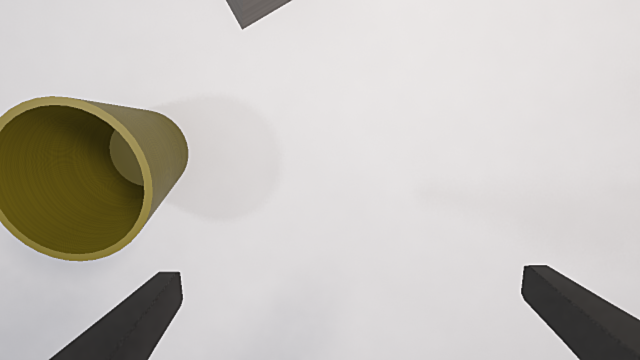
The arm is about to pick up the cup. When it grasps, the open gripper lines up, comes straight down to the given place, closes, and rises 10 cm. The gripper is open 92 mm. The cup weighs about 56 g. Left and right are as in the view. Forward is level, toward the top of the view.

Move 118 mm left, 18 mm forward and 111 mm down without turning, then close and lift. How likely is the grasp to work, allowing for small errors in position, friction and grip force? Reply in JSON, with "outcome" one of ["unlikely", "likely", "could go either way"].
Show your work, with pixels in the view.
Open fingertips: [26, 151] and [199, 148]
Their height above the table: 40 mm
Way in: clear.
The fingers overlap it by 43 mm from their tips.
Width at the pads: 72 mm
Once gripped, the pads press on it about 10° from head-on.
Weight: about 56 g
Center of mass: [117, 163], 7 mm horizontally from the middle of where it's gripped
The pads can hold that.
Answer: {"outcome": "likely"}
